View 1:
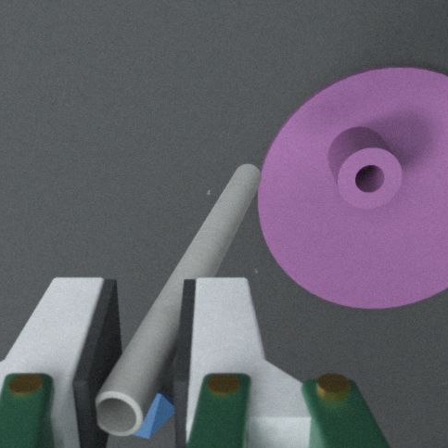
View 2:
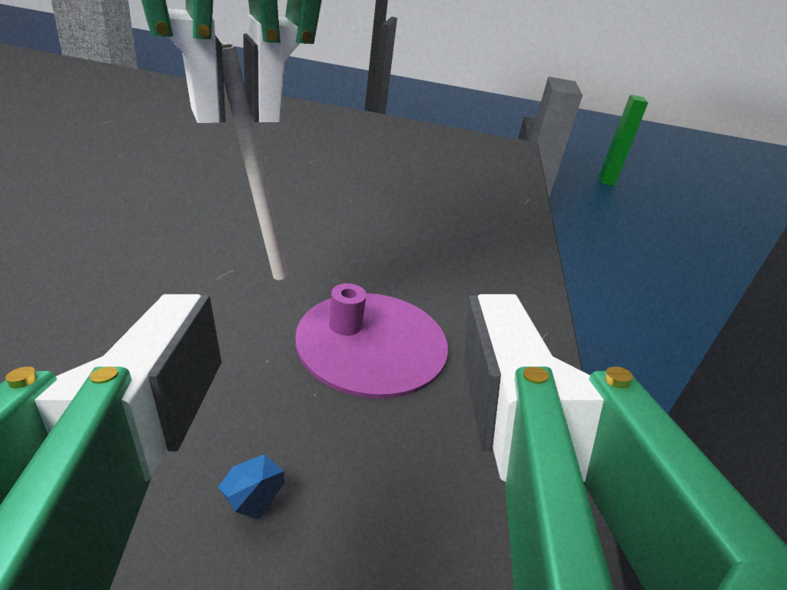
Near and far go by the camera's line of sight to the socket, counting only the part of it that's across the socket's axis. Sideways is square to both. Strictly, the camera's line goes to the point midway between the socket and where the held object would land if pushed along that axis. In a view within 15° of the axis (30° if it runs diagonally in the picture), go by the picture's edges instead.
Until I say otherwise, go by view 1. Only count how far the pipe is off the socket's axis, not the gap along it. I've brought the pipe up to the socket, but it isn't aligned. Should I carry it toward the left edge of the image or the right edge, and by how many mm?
The right edge, 36 mm
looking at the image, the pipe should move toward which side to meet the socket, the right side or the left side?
the right side
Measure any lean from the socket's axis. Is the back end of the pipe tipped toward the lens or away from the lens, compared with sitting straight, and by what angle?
Toward the lens, 5.8°
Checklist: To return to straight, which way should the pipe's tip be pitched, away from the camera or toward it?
The tip should be pitched 5.8° toward the camera.
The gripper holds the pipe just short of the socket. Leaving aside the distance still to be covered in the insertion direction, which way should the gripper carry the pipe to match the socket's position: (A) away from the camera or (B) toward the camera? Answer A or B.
A
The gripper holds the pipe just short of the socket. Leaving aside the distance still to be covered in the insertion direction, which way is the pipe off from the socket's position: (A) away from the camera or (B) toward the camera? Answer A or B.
B
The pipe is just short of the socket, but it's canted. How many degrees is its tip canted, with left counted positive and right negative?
-10.1°
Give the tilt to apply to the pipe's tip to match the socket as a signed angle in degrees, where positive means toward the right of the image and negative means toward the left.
-10.1°
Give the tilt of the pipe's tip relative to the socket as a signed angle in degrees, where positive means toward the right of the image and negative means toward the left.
+10.1°
